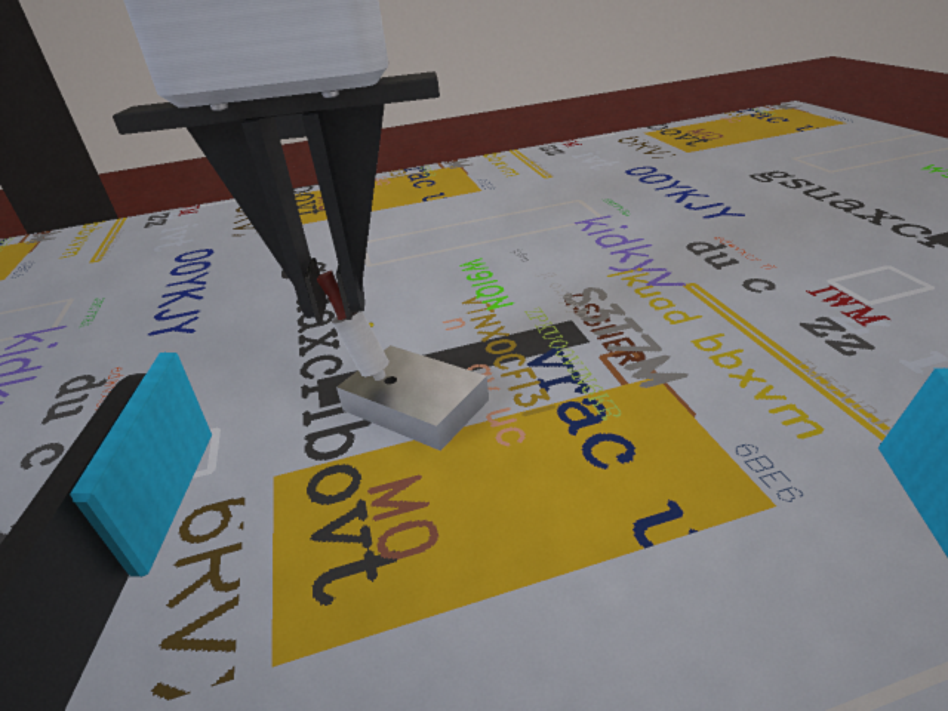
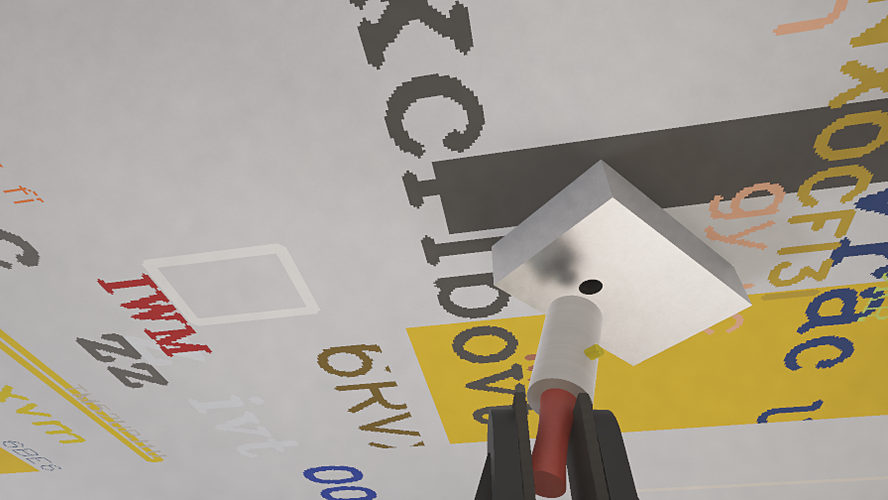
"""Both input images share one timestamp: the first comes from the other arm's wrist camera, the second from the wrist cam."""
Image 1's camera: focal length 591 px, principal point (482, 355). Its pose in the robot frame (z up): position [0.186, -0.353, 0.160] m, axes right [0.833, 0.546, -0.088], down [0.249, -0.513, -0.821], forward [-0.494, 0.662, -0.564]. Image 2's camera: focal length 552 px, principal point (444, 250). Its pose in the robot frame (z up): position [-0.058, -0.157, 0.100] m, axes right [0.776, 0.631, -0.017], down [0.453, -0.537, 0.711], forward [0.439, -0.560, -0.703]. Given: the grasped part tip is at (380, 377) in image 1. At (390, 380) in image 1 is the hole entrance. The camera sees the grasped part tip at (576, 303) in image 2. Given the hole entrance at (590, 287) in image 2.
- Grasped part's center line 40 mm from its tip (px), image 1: (334, 294)
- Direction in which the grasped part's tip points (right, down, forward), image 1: [0.38, 0.83, 0.40]
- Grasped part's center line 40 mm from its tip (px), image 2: (551, 442)
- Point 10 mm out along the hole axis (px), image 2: (598, 320)
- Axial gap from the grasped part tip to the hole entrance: 3.5 mm
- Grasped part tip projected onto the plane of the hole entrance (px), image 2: (574, 292)
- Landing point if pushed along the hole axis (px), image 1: (382, 384)
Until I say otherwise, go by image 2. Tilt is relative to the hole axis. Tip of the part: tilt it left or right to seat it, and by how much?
Left by 12.7°
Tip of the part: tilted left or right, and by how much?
Right by 12.7°
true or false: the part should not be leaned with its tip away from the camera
true
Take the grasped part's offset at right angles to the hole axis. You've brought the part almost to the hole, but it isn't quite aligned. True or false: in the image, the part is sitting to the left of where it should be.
True
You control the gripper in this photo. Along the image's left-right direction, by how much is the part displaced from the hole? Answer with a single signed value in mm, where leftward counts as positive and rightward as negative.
+3.9 mm
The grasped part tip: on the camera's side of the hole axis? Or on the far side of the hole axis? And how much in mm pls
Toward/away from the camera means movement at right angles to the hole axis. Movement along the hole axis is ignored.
Far side, 0.9 mm
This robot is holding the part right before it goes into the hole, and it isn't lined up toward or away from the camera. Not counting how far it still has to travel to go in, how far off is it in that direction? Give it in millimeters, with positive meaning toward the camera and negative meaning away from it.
-0.9 mm
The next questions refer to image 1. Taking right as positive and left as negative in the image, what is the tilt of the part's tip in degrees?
14.7°
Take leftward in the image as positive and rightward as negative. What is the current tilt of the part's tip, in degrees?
-14.7°
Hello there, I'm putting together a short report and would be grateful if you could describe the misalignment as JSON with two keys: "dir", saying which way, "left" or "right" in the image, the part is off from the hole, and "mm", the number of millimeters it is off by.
{"dir": "left", "mm": 3.8}
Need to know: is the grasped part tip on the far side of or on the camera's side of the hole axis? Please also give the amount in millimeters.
Camera's side, 1.4 mm
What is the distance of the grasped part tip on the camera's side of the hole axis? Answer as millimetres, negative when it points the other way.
1.4
